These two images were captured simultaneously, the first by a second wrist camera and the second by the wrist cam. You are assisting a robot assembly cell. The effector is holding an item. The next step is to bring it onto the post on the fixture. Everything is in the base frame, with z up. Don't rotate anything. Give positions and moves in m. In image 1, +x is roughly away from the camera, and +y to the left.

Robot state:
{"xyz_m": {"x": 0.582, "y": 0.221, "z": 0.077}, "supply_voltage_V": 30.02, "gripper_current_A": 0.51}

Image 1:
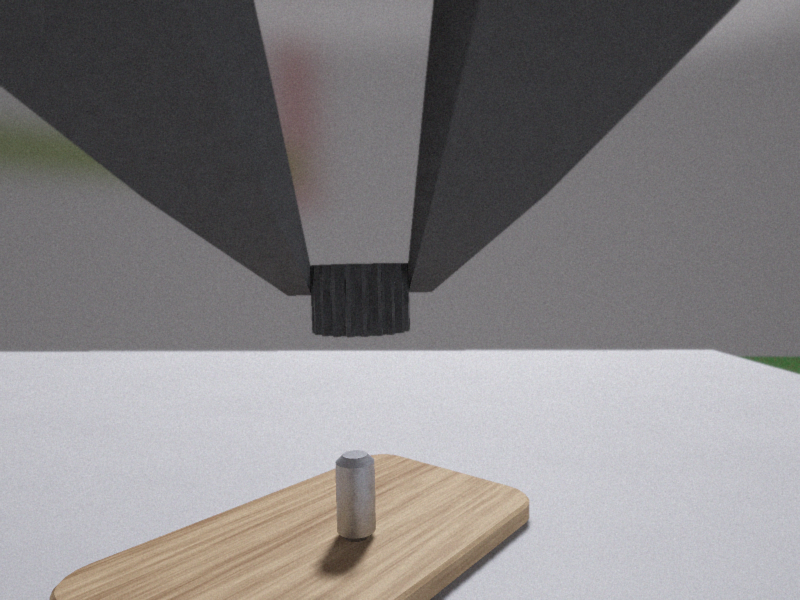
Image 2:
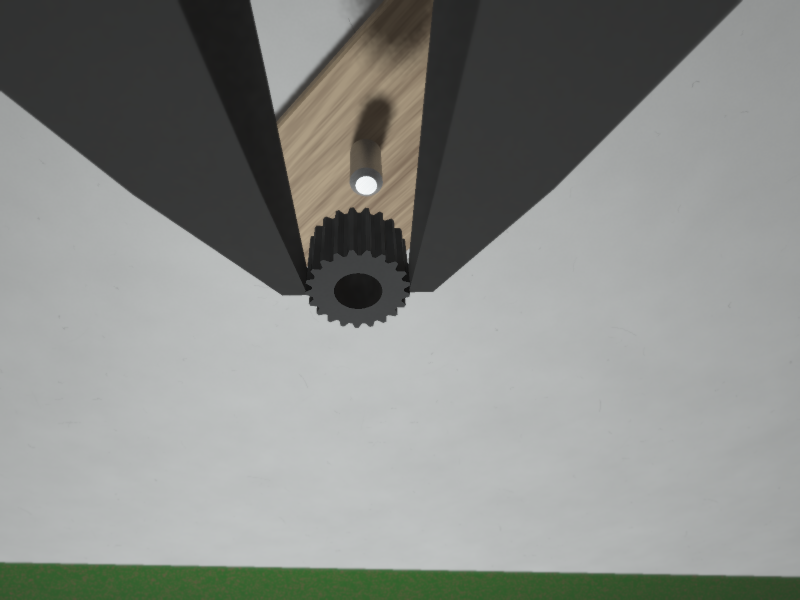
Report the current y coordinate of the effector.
0.221

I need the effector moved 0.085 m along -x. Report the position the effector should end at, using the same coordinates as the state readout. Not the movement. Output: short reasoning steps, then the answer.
Now at {"x": 0.582, "y": 0.221, "z": 0.077}
Move by {"x": -0.085, "y": 0.000, "z": 0.000}
x: 0.582 - 0.085 = 0.497
y: 0.221 + 0.000 = 0.221
z: 0.077 + 0.000 = 0.077
Final answer: {"x": 0.497, "y": 0.221, "z": 0.077}

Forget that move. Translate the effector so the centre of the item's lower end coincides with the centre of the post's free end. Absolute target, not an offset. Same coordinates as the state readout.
{"x": 0.584, "y": 0.224, "z": 0.042}
